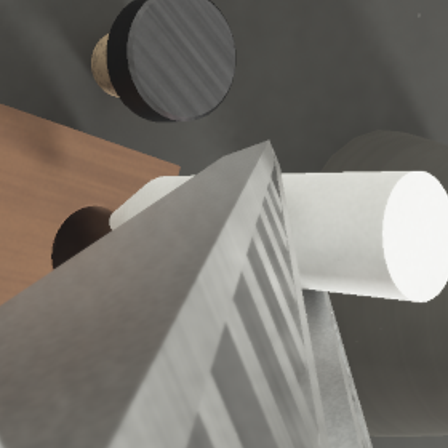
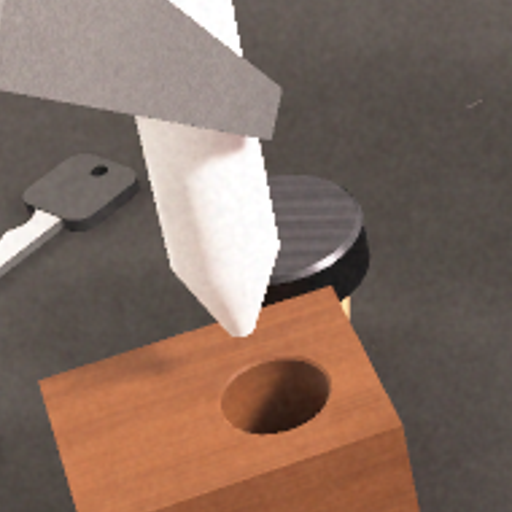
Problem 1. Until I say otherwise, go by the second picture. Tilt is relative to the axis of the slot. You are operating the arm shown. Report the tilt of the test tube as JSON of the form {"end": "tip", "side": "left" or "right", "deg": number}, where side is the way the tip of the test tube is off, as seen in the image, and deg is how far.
{"end": "tip", "side": "left", "deg": 2}
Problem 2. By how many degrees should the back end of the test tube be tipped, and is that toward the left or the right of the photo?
2°, toward the left.
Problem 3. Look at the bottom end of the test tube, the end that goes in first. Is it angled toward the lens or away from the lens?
toward
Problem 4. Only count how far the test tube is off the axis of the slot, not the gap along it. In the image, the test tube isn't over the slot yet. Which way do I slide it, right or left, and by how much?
Right, 3 mm
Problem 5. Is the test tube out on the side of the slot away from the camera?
Yes
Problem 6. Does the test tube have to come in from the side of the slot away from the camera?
Yes
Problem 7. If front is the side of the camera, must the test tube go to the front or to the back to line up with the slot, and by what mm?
To the front, 6 mm.
